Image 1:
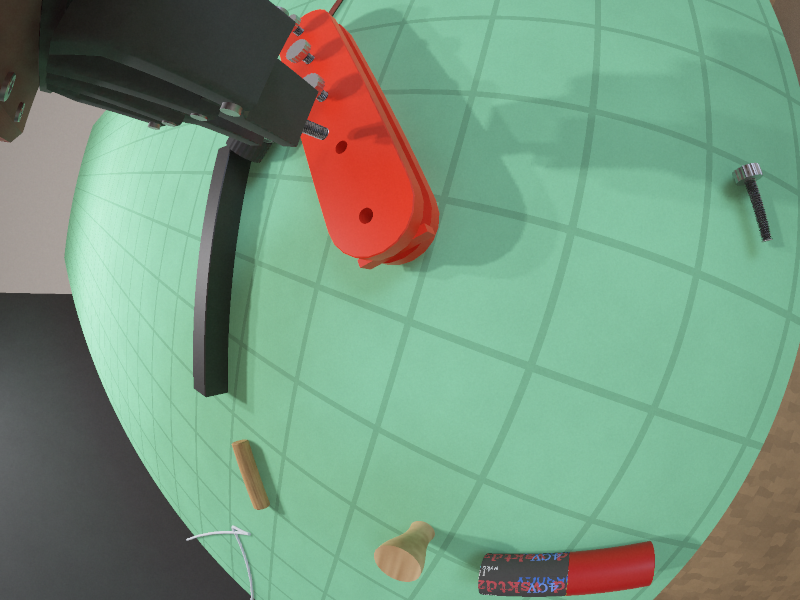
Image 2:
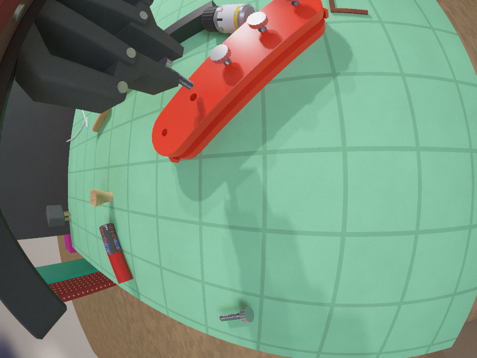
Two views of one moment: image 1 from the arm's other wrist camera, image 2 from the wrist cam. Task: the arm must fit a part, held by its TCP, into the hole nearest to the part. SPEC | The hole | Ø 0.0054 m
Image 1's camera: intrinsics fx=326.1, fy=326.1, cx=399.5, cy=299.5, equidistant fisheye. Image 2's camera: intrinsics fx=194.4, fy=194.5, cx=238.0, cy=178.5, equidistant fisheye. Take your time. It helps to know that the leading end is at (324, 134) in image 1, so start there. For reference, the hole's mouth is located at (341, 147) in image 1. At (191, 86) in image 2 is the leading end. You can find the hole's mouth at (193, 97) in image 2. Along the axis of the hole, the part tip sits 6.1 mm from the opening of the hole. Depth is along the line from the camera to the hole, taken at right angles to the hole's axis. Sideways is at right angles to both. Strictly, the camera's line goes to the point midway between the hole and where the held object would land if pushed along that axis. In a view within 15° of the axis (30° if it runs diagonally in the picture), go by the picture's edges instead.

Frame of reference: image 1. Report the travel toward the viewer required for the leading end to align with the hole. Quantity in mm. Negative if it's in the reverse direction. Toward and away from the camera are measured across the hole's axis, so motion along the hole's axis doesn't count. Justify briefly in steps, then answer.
Image 1: leading end at (324, 134), hole at (341, 147)
Image 2: leading end at (191, 86), hole at (193, 97)
Let g be the gap along the axis, d the offset away from image 1's camera, and s the offset downward in image 1
s ≈ -0.8 mm
In image 1 it looks 7.8 mm out along the axis: 0.71 g + 0.7 d = 7.8
In image 2 it looks -5.0 mm across the axis (down is positive): -0.97 d + 0.25 s = -5.0
Solving: g = 6.1 mm, d = 4.9 mm
So: 4.9
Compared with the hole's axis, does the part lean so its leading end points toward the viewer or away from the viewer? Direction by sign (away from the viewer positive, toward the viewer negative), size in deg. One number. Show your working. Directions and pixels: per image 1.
If it were straight, the part would be seen about 49° from end-on
It's seen about 53° from end-on
Its tail end leans 53 - 49 = 4° away from the viewer, so its leading end points toward the viewer
So: -4
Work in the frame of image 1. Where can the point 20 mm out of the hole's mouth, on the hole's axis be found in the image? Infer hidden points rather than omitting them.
(304, 124)
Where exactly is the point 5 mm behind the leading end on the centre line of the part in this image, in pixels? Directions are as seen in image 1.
(314, 129)
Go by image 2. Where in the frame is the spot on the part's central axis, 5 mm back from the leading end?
(185, 82)
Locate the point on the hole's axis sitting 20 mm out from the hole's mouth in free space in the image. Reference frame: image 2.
(171, 84)
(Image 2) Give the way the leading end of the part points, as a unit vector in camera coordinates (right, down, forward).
[0.51, 0.13, 0.85]
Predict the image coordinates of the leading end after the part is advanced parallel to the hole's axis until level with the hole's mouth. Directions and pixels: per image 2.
(197, 90)
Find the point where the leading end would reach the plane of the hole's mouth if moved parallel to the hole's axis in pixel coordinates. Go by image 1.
(334, 140)
